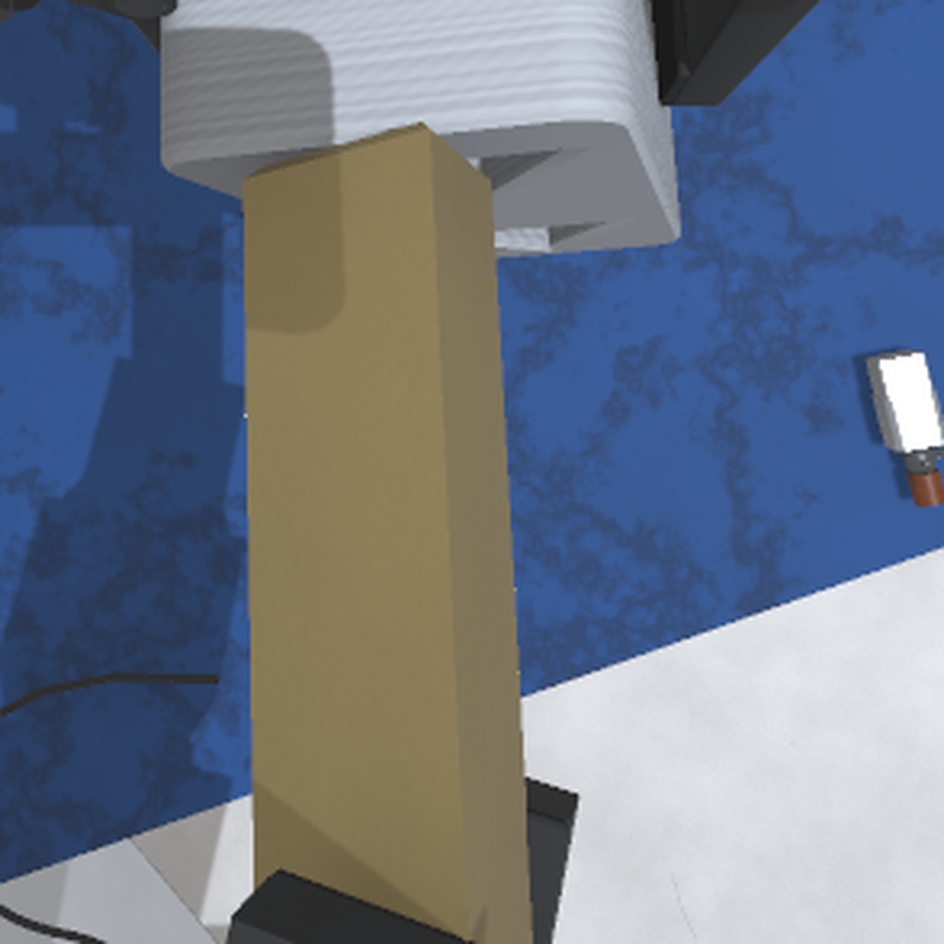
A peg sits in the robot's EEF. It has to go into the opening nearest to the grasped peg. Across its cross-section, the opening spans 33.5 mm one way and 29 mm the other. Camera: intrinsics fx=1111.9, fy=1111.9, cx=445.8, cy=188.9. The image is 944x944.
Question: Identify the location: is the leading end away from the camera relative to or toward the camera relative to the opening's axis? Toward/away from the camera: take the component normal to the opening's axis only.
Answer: Toward
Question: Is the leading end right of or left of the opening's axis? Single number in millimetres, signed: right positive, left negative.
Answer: -6.1
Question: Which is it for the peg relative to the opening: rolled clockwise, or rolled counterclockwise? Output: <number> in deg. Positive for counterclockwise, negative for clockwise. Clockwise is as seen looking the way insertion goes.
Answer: 29
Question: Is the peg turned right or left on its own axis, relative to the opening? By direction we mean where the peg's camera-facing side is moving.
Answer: Left
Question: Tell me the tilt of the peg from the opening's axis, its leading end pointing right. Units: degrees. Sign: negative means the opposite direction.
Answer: 0
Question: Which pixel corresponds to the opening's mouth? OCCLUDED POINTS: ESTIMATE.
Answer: (445, 180)
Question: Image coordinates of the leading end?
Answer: (387, 153)
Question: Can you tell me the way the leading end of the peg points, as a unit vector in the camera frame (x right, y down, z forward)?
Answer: [-0.05, -0.98, 0.18]
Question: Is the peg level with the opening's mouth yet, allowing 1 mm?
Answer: Yes
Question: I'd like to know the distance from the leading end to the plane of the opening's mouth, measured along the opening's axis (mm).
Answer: 0.2 mm
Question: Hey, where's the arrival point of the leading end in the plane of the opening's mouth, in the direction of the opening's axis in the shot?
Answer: (387, 152)
